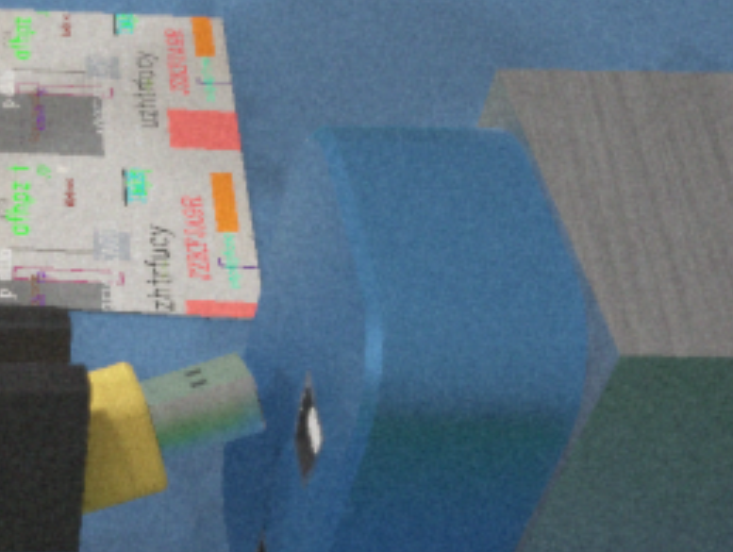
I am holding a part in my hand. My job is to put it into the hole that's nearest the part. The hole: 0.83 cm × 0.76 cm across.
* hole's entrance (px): (307, 435)
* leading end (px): (253, 392)
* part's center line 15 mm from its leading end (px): (123, 431)
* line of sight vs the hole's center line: 75.1°
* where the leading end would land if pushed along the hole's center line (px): (298, 392)
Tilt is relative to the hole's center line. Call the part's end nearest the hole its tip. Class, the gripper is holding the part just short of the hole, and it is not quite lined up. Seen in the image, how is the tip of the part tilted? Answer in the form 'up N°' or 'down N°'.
up 18.4°
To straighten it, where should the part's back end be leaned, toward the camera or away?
It should be leaned toward the camera.
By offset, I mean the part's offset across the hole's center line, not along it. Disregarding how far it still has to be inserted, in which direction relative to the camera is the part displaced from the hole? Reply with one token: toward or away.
away
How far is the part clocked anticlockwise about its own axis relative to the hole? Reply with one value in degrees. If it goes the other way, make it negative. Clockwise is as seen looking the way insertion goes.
24.3
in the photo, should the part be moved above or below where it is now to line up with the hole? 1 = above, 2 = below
2
